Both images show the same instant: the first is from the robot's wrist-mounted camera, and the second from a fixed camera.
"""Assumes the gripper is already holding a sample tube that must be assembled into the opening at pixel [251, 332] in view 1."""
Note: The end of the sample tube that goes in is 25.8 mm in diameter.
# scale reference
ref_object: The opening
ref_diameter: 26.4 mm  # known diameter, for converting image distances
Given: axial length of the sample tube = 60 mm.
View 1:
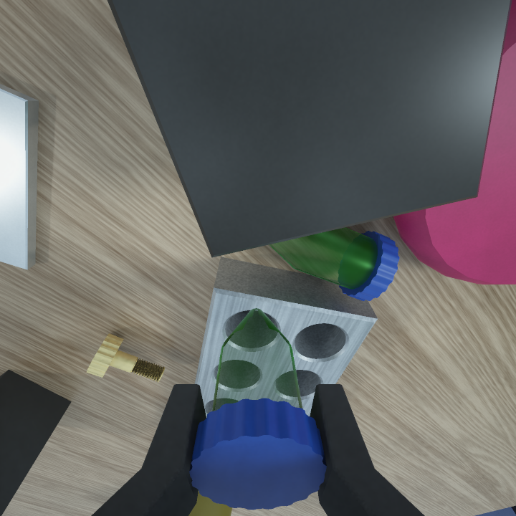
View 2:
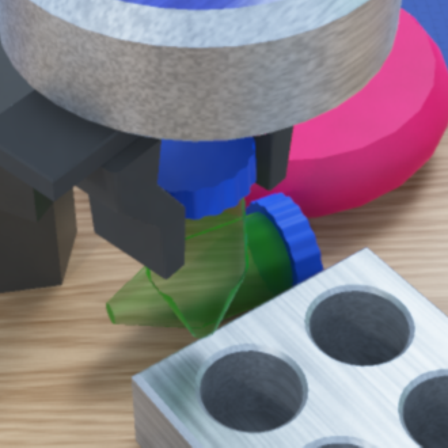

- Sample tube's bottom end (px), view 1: (256, 314)
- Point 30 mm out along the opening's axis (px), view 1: (250, 389)
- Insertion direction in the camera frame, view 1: [0.00, -0.52, 0.86]
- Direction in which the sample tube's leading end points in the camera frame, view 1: [-0.01, -0.44, 0.90]
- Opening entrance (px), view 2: (251, 387)
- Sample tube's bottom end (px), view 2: (202, 329)
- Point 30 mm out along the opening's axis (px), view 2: (253, 308)
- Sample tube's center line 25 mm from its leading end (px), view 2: (196, 258)
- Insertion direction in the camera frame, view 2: [0.06, 0.76, 0.65]
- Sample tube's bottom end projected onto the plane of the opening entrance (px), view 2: (203, 346)
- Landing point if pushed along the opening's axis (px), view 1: (256, 304)

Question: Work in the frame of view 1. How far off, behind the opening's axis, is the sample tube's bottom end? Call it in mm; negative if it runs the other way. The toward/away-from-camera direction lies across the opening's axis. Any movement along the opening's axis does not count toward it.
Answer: -18.0

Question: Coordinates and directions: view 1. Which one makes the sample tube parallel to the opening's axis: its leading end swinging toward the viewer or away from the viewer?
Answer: Toward

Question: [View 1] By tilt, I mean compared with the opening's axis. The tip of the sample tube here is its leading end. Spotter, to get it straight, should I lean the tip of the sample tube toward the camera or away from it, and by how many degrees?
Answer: Toward the camera, 5°

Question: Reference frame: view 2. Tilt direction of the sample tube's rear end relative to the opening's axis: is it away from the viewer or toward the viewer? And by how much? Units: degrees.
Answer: 4 deg away

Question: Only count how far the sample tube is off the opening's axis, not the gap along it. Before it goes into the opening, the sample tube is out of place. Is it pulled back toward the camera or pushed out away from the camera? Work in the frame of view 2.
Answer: Pushed out

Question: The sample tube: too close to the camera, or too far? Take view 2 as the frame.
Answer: Too far

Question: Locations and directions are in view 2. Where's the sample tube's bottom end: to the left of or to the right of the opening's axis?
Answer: Left
